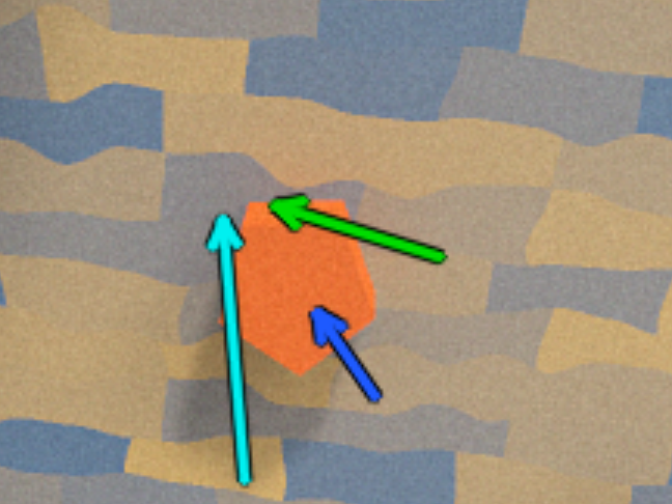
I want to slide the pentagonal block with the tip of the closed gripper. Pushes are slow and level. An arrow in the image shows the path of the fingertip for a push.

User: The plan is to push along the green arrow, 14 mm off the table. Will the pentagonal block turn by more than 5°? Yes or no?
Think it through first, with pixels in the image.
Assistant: The push goes from (440, 257) to (276, 206).
In the image, it goes mostly left.
The center of mass is at (297, 281). Projected to the push's height, it's at (296, 286).
The push's line passes above the center of mass.
Pushing left, above the center of mass, turns it counterclockwise.
Answer: Yes
